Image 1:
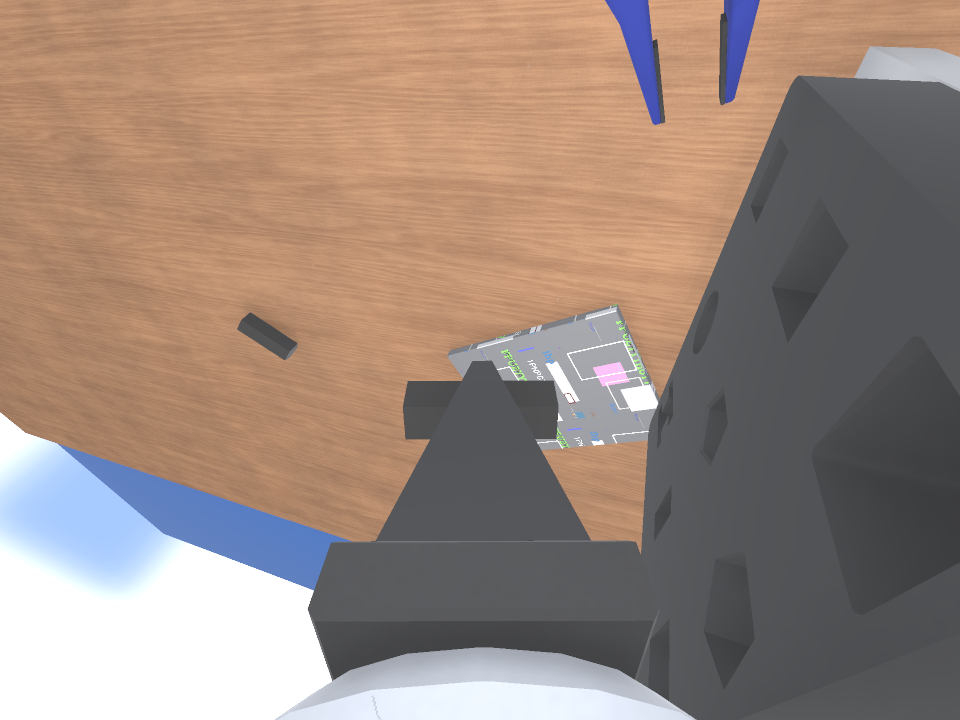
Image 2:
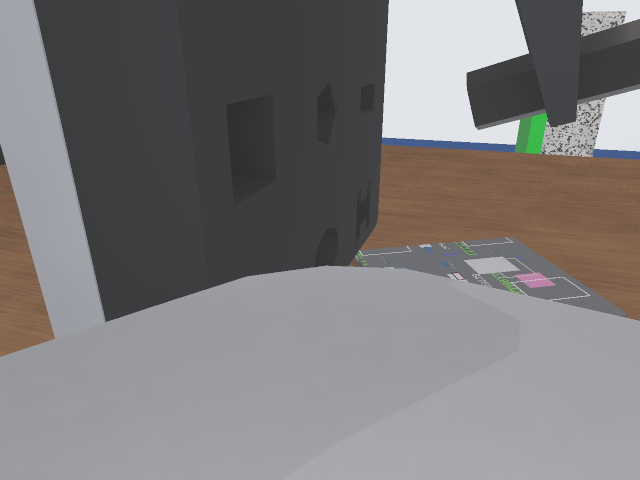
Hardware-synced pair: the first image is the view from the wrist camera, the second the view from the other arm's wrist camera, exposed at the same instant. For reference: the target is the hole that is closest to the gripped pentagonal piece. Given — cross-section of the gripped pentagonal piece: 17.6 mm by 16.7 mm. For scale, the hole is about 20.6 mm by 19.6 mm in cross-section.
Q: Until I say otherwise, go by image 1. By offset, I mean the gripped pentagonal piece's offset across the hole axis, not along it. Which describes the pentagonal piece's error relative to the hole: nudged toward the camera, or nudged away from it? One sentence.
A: It's nudged toward the camera.
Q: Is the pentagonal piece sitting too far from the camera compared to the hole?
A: No
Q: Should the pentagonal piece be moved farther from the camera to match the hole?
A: Yes
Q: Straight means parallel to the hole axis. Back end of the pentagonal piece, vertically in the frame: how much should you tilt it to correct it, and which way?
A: 13°, up
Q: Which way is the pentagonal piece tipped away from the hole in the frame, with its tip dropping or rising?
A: rising
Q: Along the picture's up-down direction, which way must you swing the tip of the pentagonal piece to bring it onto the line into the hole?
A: Downward
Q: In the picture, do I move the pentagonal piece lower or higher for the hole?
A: Move it higher in the picture.
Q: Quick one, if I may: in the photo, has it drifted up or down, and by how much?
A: Down, 6.1 mm
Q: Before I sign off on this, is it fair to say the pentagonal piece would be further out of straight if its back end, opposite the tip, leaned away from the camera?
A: No
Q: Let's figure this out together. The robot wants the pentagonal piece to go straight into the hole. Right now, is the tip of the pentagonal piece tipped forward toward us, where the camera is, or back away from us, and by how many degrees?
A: Back away from us, 13 degrees.
